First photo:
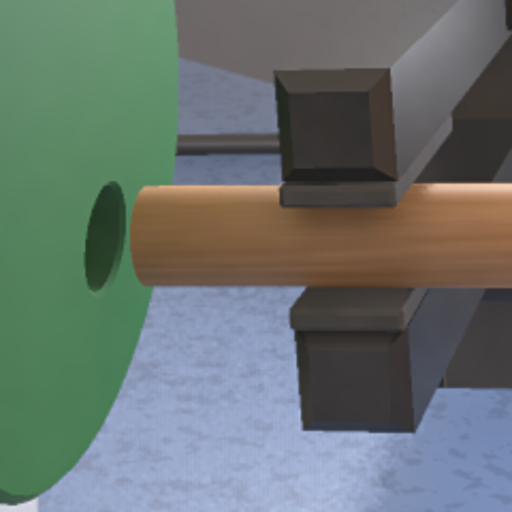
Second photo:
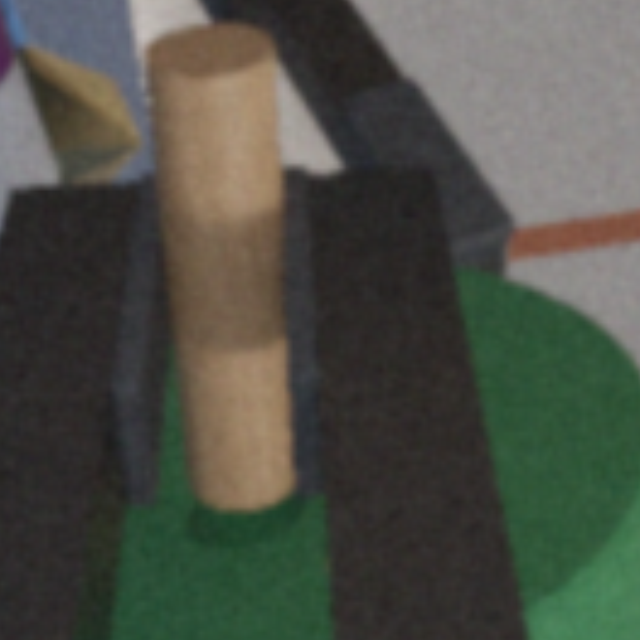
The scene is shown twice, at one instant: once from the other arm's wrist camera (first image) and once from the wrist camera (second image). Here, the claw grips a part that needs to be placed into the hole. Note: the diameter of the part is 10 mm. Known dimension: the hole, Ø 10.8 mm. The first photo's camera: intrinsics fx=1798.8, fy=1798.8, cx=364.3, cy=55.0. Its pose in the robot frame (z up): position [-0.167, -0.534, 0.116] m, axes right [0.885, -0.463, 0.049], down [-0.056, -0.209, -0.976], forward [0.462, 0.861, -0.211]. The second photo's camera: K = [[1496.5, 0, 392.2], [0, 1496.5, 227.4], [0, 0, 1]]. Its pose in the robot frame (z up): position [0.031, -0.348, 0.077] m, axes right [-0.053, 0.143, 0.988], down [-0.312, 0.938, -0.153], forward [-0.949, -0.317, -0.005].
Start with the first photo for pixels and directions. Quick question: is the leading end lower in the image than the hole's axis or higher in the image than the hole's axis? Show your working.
Leading end at [147, 236], hole at [106, 239]
Gap along the axis ≈ 4.2 mm
Pushed straight in, it lands at [108, 231]
Its miss has a component of 7.8 px up in the image
Scale that way ≈ 10.0 px/mm
Offset = 7.8 / 10.0 = 0.8 mm
=> higher

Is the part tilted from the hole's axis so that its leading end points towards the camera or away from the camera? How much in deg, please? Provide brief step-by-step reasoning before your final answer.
If it were straight, the part would be seen about 72° from end-on
It's seen about 70° from end-on
Its rear end leans 72 - 70 = 2° towards the camera, so its leading end points away from the camera
=> away, 2°

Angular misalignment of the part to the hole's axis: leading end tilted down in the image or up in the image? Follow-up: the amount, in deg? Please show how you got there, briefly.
Leading end at [147, 236]
30 mm back along its center line: [441, 235]
If it were straight, that would be at [441, 271]
The difference has a component of 35.1 px up in the image
At about 10.39 px/mm, that's 35.1 / 10.39 = 3.4 mm
Its rear end leans asin(3.4 / 30) = 7° that way, so its leading end points down in the image
=> down, 7°
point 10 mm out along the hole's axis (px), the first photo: [201, 250]
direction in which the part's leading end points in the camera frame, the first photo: [-0.97, 0.02, 0.23]
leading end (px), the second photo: [243, 472]
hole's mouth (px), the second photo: [245, 503]
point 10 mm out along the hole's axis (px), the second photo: [224, 419]
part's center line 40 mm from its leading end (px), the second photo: [210, 70]
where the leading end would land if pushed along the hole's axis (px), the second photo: [252, 507]

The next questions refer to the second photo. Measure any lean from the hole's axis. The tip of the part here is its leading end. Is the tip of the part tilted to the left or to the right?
The tip is tilted to the left.

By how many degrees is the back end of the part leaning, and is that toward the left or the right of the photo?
7°, toward the right.
